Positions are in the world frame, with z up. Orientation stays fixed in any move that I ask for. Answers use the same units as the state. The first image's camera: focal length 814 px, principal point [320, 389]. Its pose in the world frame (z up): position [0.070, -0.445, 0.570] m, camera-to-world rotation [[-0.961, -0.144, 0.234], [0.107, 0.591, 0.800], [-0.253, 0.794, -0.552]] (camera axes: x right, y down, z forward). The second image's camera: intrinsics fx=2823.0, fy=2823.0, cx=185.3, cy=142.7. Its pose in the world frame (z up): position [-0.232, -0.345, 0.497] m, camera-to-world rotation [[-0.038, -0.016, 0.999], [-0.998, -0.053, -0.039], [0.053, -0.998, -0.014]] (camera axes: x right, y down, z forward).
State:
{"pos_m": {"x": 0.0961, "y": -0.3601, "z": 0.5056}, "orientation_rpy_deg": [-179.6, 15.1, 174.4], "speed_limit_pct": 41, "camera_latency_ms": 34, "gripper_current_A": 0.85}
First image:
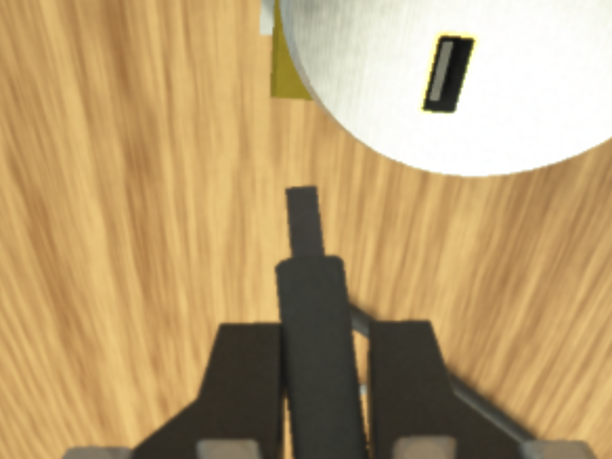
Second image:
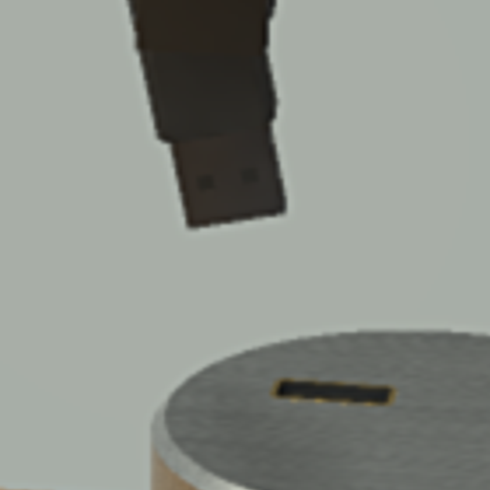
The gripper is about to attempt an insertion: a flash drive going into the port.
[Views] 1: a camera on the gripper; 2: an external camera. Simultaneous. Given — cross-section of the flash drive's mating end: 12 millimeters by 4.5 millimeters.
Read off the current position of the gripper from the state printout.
{"x": 0.0961, "y": -0.3601, "z": 0.5056}
